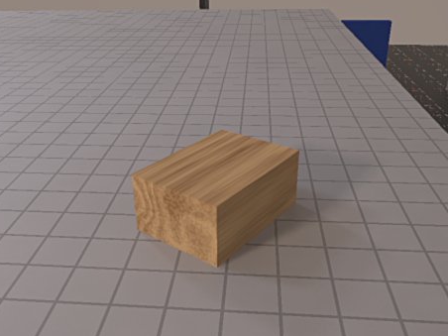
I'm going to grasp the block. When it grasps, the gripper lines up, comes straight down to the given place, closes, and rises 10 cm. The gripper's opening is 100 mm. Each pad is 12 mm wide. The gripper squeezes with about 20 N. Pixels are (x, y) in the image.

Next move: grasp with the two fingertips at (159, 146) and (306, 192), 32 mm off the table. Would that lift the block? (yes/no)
yes
